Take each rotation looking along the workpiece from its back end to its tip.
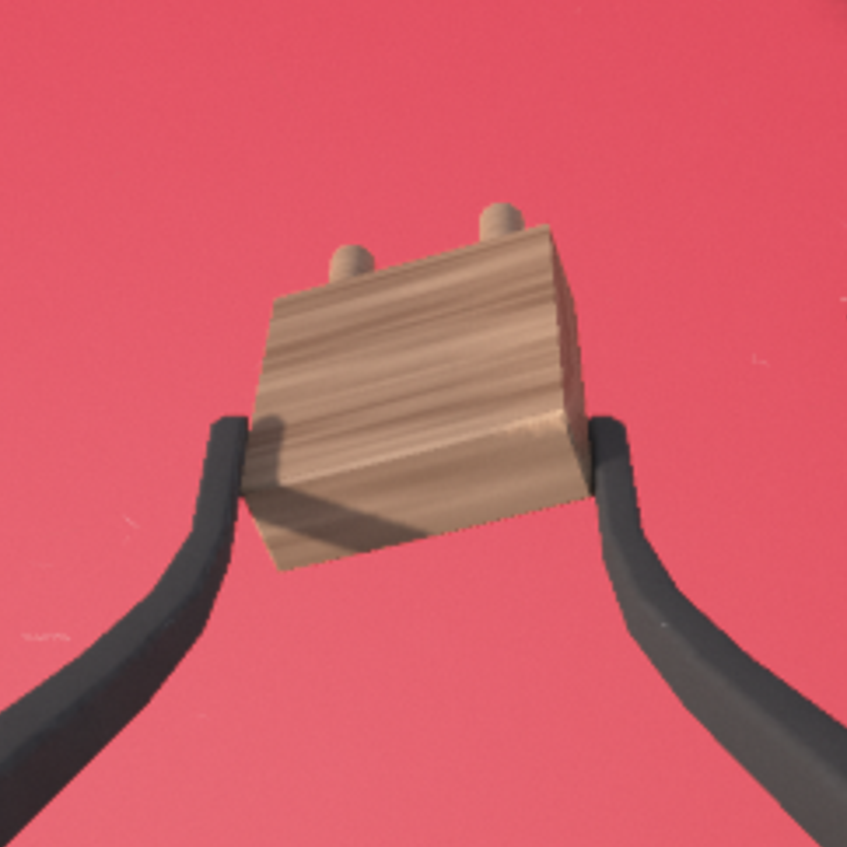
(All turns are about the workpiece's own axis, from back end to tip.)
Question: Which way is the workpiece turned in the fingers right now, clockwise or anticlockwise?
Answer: anticlockwise
